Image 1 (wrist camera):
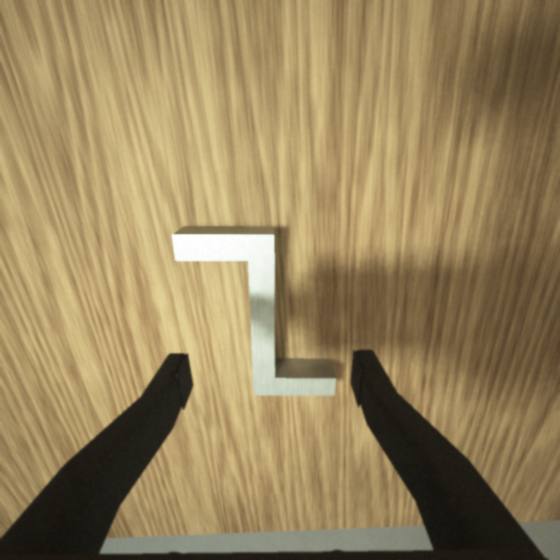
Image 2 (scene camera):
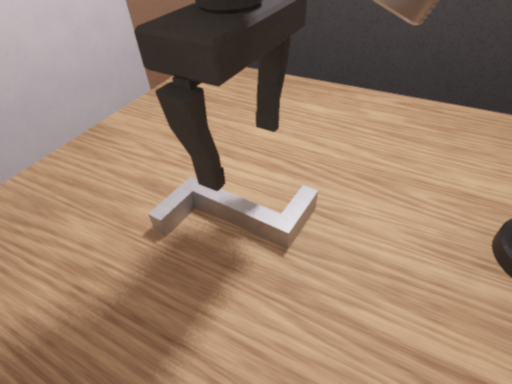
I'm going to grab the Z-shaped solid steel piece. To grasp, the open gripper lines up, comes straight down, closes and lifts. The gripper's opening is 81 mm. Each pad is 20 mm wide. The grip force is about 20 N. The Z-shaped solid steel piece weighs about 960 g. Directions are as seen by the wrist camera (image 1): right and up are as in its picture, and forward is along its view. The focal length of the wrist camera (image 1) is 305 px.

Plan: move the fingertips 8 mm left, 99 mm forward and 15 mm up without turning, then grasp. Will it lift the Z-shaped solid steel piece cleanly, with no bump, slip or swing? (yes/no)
yes

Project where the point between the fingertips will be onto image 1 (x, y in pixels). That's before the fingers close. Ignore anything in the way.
(264, 315)

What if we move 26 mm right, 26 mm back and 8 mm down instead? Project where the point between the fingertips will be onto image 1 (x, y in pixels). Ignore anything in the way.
(331, 403)

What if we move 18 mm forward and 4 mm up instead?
(272, 351)

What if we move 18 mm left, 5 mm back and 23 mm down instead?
(233, 418)

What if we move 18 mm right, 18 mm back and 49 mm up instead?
(310, 270)

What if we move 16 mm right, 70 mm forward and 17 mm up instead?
(295, 317)

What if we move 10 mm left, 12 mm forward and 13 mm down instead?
(253, 384)

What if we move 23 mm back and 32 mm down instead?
(269, 457)

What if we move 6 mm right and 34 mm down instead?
(284, 435)
